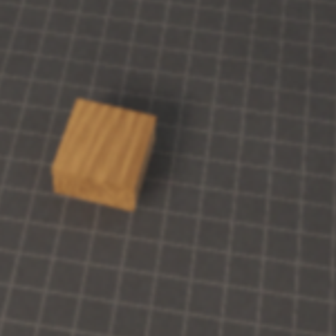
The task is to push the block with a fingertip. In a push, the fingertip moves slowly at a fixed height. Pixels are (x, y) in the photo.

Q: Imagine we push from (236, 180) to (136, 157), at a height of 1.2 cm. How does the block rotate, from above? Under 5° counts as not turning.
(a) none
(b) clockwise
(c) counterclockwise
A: a
